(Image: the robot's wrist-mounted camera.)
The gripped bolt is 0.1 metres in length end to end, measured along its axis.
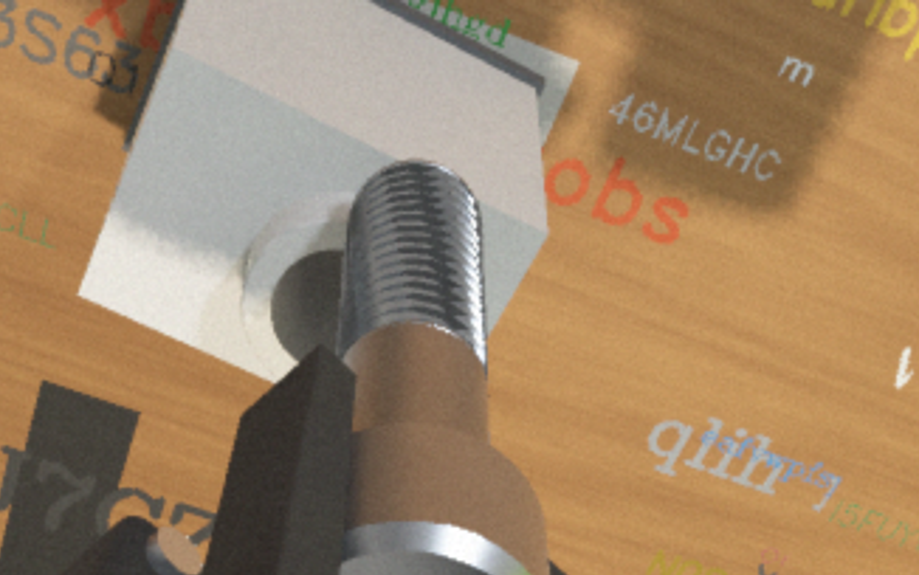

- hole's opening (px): (337, 314)
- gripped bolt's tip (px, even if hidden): (414, 223)
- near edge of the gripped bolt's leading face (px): (420, 161)
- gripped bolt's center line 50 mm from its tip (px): (410, 402)
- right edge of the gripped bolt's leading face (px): (475, 228)
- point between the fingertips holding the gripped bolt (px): (410, 500)
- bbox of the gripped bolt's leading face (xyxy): [352, 161, 475, 281]
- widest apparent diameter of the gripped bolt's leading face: 124 px
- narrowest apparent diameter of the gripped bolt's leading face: 119 px
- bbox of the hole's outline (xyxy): [270, 249, 404, 375]
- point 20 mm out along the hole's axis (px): (329, 379)
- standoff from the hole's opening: 2.0 mm
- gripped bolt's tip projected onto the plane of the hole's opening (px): (414, 217)
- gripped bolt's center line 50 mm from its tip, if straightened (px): (406, 398)

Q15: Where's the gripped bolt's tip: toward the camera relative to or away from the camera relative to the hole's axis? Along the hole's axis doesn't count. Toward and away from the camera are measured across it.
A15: toward

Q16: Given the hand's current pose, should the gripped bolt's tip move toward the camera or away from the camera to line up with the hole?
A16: away

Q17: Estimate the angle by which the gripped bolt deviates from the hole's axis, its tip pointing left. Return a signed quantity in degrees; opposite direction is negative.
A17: 1
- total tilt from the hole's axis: 1 deg
